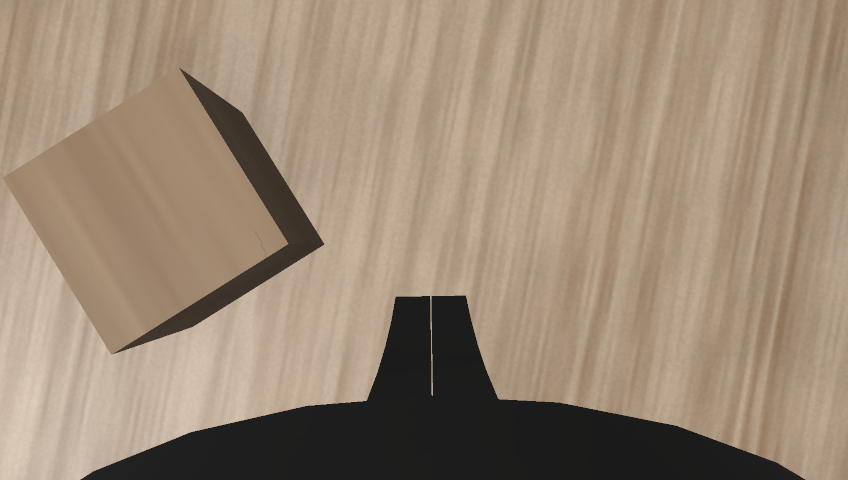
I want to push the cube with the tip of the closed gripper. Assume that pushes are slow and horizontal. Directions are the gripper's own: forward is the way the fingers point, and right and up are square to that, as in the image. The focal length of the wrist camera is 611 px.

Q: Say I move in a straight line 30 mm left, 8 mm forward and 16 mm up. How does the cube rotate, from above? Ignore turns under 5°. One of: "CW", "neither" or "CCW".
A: CCW

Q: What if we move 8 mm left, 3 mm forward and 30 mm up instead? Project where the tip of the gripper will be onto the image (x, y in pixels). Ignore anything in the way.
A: (378, 155)

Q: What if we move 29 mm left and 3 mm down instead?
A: (271, 336)

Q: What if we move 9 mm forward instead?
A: (433, 293)

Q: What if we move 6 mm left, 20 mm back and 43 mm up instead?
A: (378, 114)

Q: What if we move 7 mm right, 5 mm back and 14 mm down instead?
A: (469, 397)
